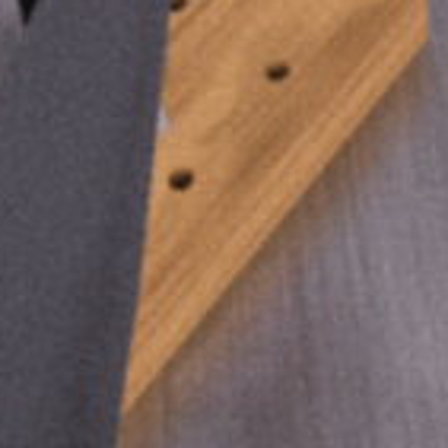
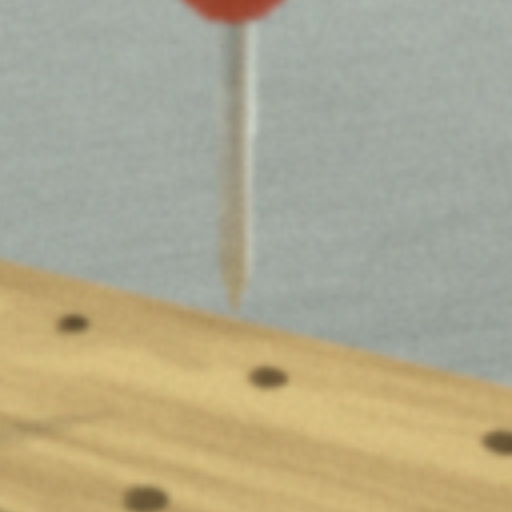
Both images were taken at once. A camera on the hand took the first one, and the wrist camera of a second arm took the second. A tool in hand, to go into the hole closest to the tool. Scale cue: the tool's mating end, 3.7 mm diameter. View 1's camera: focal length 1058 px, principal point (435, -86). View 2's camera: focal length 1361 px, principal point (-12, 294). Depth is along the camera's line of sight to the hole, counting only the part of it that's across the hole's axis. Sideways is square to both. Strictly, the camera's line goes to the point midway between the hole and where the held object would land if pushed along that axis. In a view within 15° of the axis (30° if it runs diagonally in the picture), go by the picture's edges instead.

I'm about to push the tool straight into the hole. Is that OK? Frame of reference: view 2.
Not yet. Move the tool 3.5 mm right and 1.7 mm farther from the camera. Then push it straight in.
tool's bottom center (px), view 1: (167, 137)
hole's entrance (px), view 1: (180, 178)
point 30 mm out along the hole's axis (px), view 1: (144, 105)
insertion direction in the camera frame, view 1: [0.00, 0.59, 0.81]
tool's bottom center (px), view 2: (235, 311)
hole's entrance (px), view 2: (266, 377)
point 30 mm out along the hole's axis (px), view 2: (269, 132)
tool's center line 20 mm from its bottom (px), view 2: (234, 143)
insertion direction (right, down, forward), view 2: [0.08, 0.89, 0.45]
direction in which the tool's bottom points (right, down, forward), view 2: [0.09, 0.89, 0.45]
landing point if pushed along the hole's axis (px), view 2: (235, 384)
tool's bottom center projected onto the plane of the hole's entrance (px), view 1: (177, 159)
